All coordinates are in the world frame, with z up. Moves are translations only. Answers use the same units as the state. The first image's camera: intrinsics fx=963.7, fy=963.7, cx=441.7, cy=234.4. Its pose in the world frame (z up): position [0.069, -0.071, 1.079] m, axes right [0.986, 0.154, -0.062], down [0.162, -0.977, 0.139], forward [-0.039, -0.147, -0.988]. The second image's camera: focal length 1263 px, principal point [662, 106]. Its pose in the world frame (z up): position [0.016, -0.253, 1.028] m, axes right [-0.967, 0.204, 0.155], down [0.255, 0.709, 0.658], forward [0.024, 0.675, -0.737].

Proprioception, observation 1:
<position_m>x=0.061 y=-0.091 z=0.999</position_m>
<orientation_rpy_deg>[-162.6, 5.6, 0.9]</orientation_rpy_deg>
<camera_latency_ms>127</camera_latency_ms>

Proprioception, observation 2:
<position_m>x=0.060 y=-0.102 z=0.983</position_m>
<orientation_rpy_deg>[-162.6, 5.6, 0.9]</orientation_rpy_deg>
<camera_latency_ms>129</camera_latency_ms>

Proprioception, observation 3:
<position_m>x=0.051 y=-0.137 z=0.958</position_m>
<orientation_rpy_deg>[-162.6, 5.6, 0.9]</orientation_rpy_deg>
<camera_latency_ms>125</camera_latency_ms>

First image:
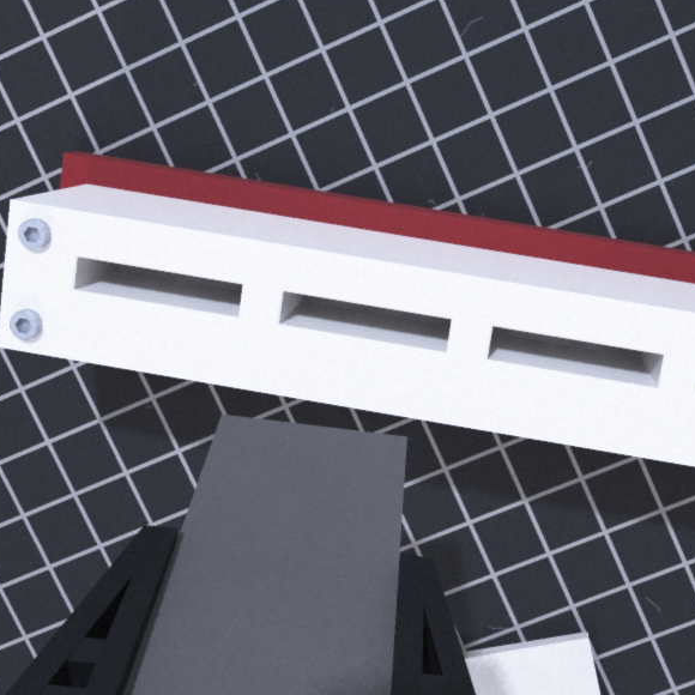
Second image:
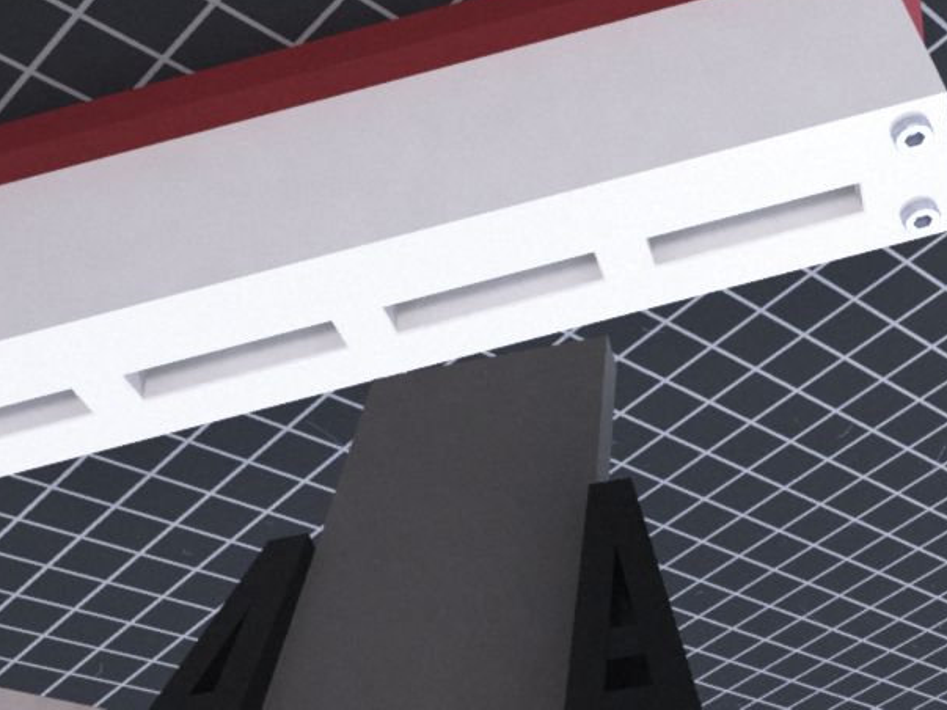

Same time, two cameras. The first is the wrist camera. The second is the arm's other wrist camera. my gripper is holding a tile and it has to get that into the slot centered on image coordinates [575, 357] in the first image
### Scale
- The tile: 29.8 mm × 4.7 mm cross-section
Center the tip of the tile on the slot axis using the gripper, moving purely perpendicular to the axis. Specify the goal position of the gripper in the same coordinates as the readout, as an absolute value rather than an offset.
x=0.093 y=-0.123 z=0.958
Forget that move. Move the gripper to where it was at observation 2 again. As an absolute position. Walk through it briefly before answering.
Now at x=0.051 y=-0.137 z=0.958
Move by x=0.009 y=0.035 z=0.025
x: 0.051 + 0.009 = 0.060
y: -0.137 + 0.035 = -0.102
z: 0.958 + 0.025 = 0.983
=> x=0.060 y=-0.102 z=0.983
